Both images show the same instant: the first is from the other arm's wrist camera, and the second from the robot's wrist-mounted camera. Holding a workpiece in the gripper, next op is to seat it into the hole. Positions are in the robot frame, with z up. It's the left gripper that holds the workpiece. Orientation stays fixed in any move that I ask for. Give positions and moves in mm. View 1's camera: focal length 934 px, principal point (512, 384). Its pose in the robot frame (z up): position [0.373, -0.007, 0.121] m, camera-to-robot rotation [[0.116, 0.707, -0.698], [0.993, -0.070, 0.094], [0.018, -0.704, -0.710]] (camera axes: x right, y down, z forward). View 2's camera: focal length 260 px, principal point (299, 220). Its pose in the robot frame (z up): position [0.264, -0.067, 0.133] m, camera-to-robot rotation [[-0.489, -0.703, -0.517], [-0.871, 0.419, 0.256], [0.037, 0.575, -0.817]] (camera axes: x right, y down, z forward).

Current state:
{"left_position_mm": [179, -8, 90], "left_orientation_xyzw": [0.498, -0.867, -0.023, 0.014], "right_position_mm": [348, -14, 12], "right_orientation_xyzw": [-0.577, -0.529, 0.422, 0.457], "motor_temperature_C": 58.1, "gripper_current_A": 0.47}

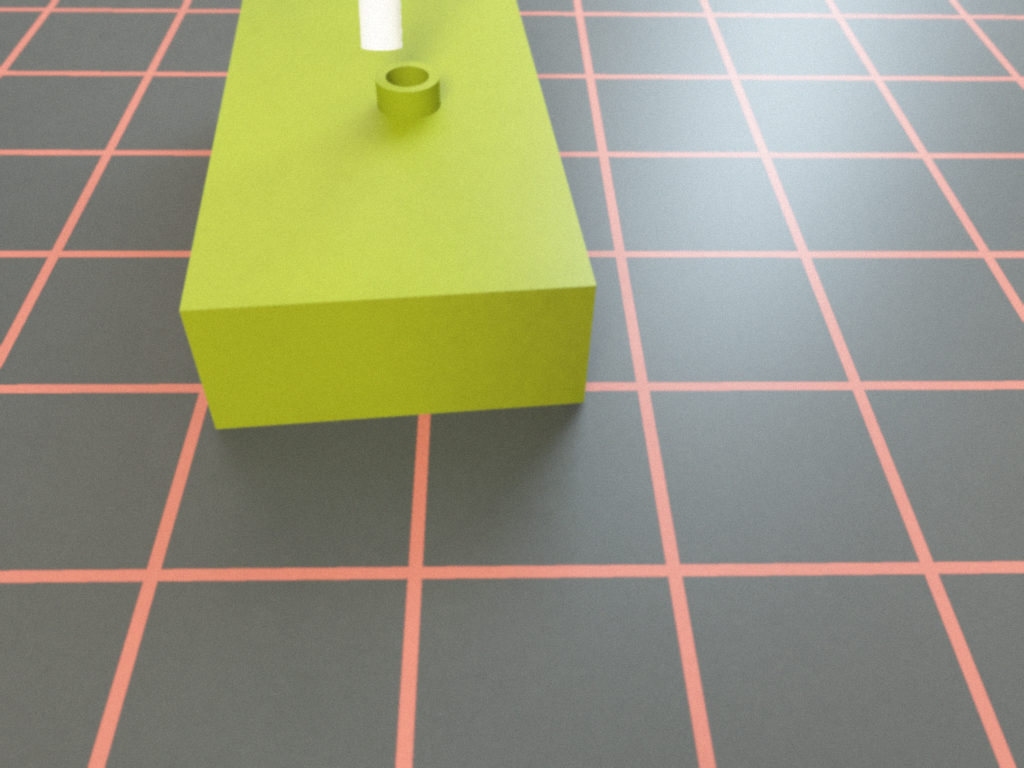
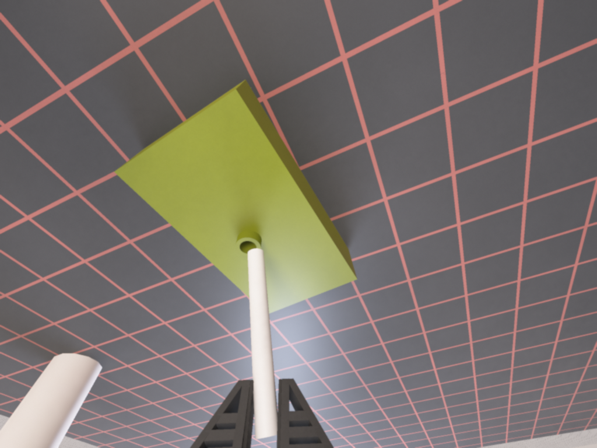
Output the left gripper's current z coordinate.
90
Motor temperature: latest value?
58.1 C
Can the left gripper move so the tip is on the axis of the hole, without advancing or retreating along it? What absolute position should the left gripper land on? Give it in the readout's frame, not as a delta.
[180, -3, 90]
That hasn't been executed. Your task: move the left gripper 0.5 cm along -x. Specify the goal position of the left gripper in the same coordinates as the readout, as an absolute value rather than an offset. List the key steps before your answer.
Now at [179, -8, 90]
Move by [-5, 0, 0]
x: 179 - 5 = 174
y: -8 + 0 = -8
z: 90 + 0 = 90
=> [174, -8, 90]
